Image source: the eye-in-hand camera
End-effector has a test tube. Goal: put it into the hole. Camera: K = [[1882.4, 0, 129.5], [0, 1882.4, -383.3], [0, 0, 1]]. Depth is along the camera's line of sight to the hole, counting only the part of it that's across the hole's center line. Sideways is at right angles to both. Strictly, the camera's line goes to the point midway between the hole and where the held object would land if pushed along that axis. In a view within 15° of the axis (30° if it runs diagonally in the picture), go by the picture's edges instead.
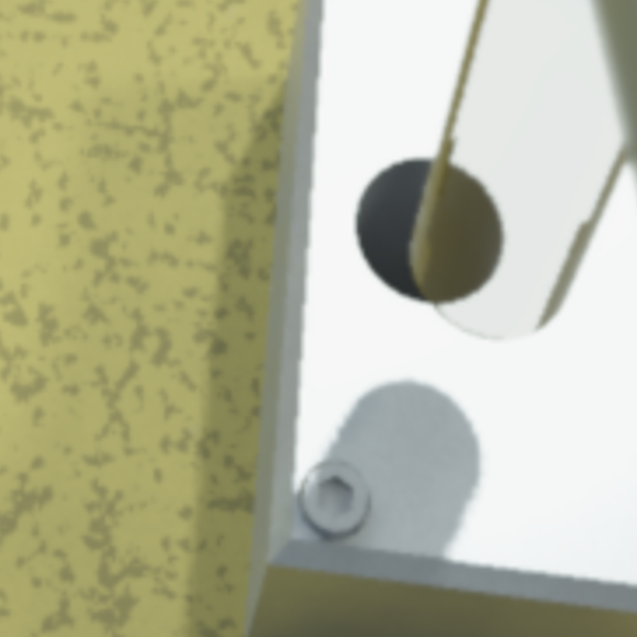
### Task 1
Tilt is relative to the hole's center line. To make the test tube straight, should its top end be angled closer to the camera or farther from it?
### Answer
It should be angled closer to the camera.
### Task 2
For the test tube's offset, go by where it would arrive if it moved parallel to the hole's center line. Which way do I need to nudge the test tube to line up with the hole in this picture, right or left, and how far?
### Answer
Left, 6 mm
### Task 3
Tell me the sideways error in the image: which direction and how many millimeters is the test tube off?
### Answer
Right, 6 mm
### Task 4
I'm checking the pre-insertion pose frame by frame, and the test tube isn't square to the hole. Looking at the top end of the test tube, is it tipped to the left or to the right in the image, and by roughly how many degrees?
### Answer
To the left, about 1.9°
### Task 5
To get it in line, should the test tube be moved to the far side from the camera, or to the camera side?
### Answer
To the far side from the camera, 10 mm.
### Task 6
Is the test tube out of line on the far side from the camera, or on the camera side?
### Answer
On the camera side, 10 mm.
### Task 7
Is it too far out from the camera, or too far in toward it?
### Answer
Too far in toward the camera, 10 mm.
